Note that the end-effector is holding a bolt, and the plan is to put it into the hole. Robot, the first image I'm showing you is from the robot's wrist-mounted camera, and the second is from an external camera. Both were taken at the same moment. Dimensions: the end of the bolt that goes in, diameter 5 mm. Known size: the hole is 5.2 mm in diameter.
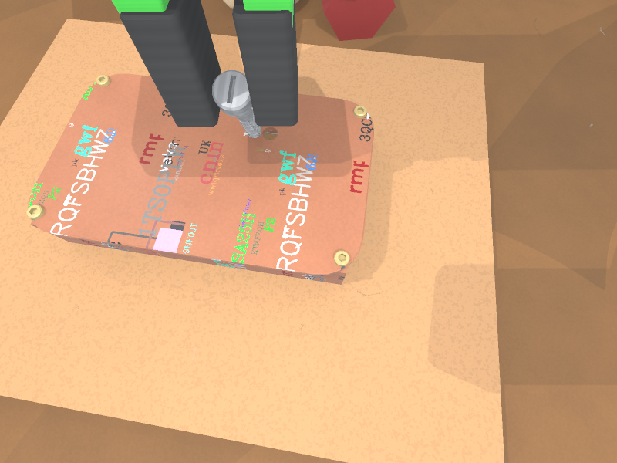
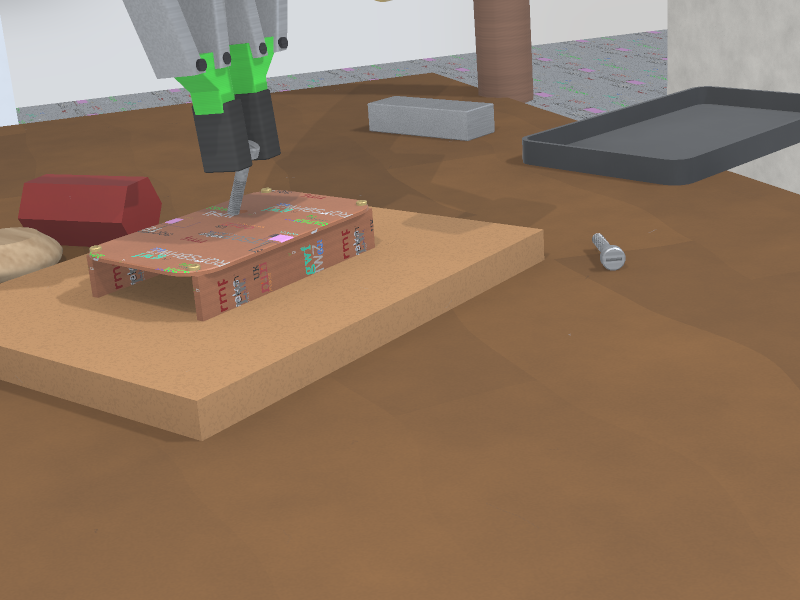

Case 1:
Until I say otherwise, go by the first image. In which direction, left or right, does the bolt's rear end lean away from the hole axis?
left
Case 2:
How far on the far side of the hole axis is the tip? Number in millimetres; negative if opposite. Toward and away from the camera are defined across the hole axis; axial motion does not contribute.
+1.5
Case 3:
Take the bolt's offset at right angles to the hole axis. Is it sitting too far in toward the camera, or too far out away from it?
Too far out away from it
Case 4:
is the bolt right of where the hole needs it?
no
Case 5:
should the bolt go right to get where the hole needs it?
yes
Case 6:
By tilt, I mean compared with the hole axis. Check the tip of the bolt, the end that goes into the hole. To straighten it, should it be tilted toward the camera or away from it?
Toward the camera
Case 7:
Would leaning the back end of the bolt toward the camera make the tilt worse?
Yes
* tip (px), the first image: (254, 130)
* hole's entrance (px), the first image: (270, 133)
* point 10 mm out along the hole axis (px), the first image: (266, 111)
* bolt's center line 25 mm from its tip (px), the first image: (236, 98)
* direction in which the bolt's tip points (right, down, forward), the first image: [0.00, 0.00, 1.00]
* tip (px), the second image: (233, 212)
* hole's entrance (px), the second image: (241, 211)
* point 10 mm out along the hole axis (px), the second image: (238, 187)
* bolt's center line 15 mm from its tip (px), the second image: (240, 178)
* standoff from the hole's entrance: 1.0 mm
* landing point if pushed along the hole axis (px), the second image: (233, 214)
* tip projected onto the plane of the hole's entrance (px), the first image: (254, 132)
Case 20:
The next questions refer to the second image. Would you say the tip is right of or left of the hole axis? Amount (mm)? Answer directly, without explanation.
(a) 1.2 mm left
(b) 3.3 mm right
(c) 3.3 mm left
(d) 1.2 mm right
c
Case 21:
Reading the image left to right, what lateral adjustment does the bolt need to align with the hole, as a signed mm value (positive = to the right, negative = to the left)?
+3.3 mm
